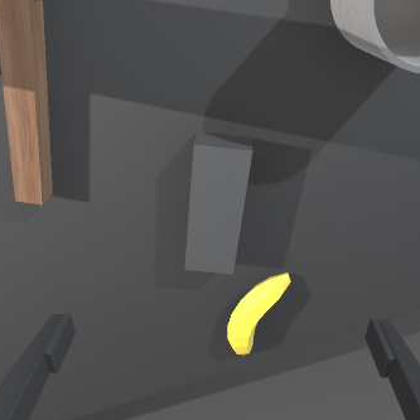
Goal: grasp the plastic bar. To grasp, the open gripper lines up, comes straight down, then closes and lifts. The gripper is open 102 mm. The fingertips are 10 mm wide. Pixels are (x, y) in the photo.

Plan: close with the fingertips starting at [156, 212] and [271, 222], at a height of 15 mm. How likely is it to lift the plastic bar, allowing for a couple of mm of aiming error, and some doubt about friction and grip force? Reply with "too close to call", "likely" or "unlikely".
likely
